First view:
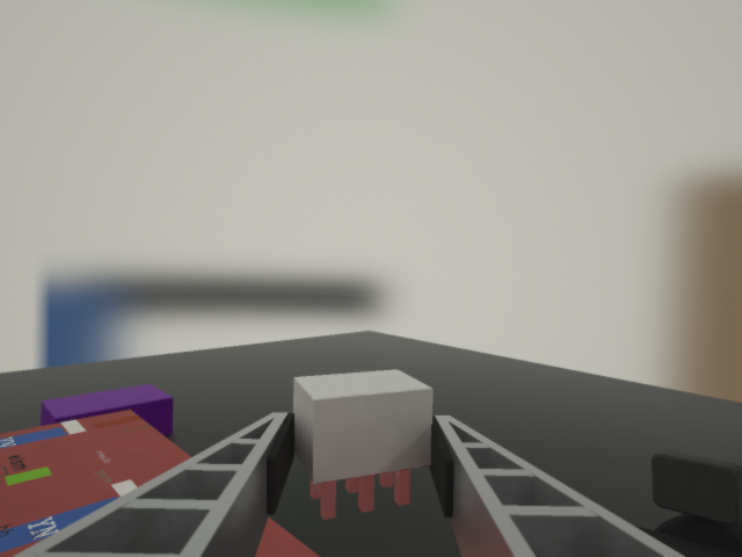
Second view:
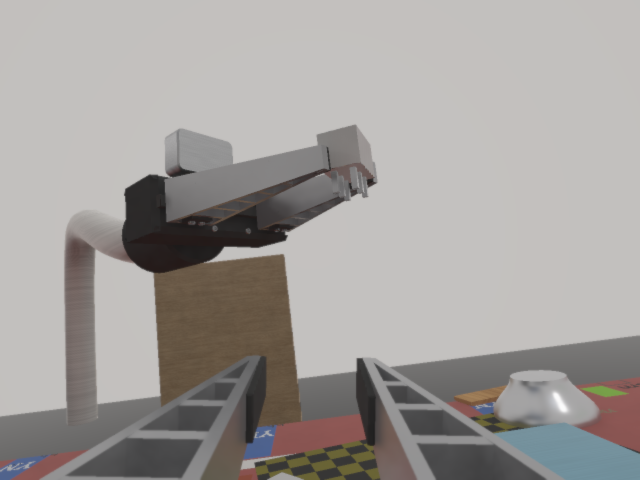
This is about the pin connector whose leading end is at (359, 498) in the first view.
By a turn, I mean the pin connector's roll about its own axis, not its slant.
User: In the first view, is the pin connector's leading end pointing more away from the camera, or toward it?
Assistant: away
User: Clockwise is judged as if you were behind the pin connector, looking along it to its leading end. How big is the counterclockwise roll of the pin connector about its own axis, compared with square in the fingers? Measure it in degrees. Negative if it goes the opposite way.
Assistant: 21
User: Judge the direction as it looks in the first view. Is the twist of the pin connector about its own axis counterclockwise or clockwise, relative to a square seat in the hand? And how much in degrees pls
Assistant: counterclockwise, 21°
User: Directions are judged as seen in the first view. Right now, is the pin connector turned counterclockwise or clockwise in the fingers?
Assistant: counterclockwise
